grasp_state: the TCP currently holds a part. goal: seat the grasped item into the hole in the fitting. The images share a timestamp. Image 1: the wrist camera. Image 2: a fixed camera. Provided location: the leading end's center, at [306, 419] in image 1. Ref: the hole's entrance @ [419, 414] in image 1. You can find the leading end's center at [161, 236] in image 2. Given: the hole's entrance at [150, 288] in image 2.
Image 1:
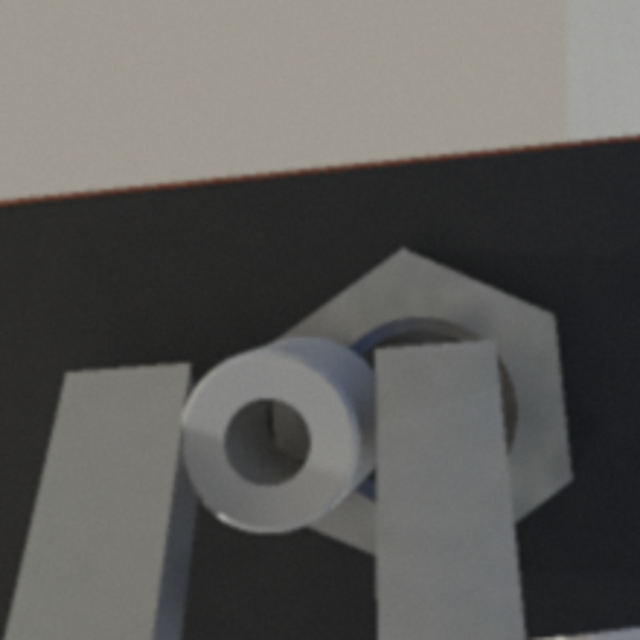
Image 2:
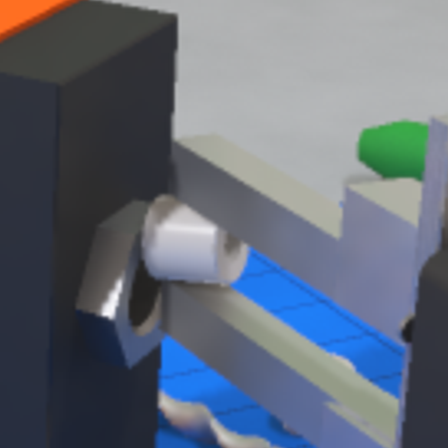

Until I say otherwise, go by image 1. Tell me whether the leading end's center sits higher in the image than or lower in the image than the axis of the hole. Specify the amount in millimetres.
Lower, 0.3 mm
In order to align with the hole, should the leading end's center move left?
No
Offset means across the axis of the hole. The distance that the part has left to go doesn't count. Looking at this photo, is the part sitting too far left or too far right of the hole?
It's sitting too far left.
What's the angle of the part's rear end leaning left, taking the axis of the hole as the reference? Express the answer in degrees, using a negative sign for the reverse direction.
8
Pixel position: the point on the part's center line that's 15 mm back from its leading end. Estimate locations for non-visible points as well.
[269, 441]
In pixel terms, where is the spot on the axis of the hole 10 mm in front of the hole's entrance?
[418, 425]
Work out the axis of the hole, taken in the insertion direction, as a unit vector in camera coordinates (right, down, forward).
[-0.10, 0.04, 0.99]
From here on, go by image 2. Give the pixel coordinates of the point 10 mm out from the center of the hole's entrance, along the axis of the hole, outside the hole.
[195, 299]
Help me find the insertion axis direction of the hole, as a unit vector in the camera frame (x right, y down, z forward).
[-0.88, -0.20, 0.42]
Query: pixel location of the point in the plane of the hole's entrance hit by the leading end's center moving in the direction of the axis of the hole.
[155, 235]
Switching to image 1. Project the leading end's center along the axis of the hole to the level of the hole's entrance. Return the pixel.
[307, 418]
